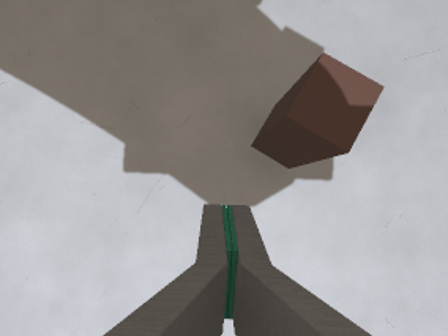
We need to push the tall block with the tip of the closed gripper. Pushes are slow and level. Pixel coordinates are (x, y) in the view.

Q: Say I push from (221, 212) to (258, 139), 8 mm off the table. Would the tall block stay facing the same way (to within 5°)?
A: No
